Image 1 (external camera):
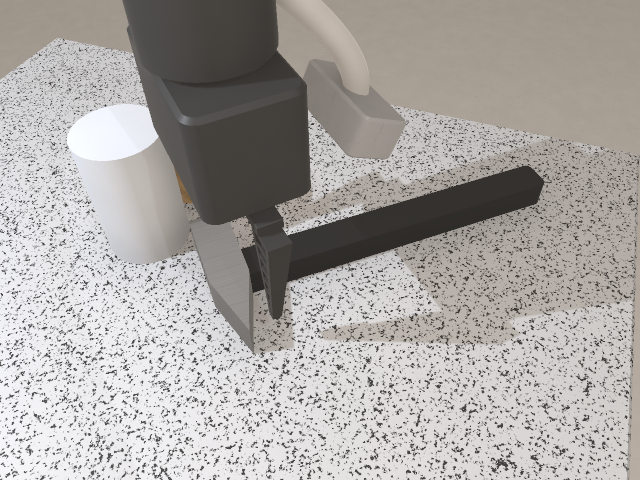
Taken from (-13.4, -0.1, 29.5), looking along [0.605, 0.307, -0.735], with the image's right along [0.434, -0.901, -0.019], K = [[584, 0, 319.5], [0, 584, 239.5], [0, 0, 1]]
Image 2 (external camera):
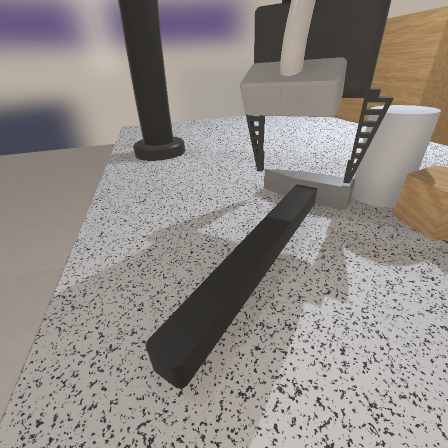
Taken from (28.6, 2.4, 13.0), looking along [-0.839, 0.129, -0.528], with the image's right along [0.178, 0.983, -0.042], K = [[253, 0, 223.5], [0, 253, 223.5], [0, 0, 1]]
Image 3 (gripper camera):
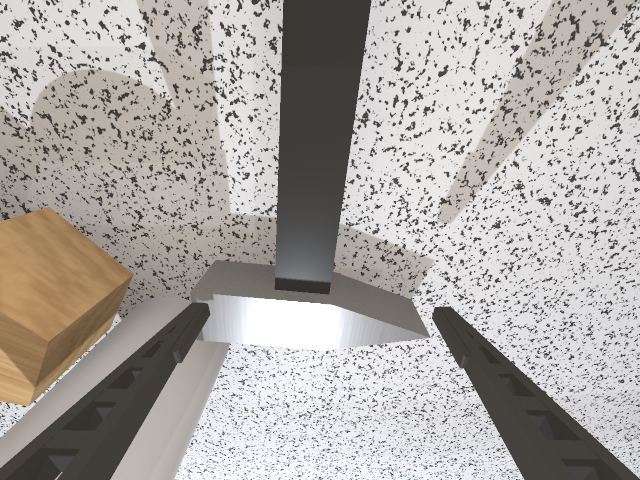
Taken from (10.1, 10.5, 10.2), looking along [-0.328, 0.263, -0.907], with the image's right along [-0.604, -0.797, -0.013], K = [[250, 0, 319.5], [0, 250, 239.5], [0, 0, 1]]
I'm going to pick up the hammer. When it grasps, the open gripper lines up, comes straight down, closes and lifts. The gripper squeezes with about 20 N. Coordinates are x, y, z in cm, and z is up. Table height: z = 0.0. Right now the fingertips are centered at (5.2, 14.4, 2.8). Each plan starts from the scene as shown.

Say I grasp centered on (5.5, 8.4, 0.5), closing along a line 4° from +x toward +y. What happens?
A finger hits the hammer on the way in.

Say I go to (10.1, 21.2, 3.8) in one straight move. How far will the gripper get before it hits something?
About 4.3 cm

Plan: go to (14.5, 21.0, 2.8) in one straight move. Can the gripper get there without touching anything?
No

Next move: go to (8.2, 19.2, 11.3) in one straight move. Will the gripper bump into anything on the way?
No

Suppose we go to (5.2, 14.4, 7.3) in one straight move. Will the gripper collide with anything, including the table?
No.

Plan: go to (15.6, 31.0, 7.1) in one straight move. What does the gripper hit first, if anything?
The pentagonal block
